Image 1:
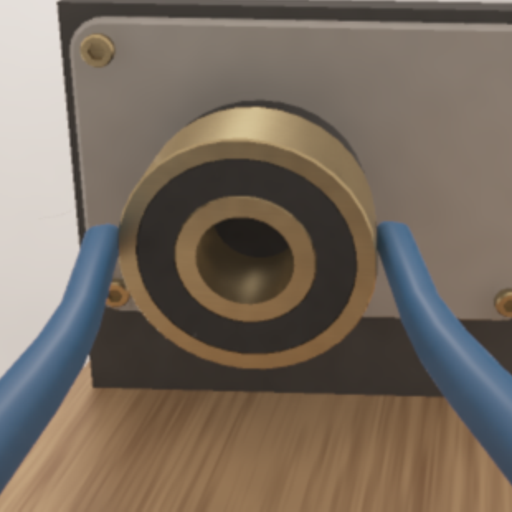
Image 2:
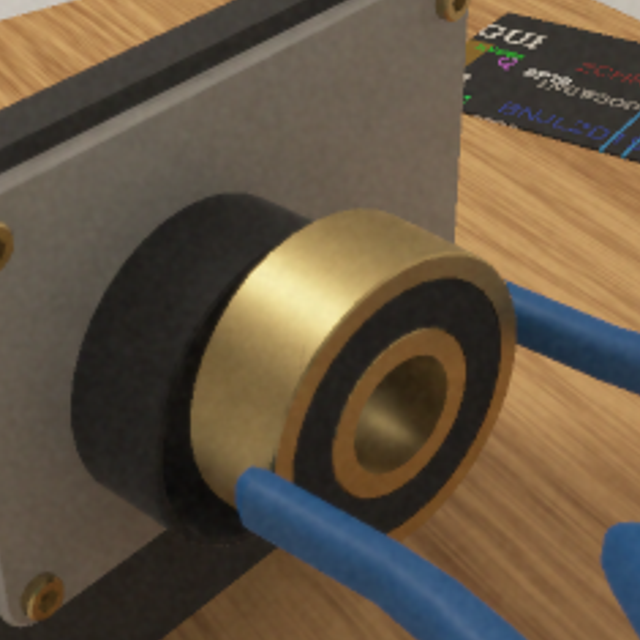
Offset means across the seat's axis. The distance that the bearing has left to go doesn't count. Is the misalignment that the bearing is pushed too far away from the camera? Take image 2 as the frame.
No

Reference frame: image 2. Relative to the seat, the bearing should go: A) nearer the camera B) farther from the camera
B

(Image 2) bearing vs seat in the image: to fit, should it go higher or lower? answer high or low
low

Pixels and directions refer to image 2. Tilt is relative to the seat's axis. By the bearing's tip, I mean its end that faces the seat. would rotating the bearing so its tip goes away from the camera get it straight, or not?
no

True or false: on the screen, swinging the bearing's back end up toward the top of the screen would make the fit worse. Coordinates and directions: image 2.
False

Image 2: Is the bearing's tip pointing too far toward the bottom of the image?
No
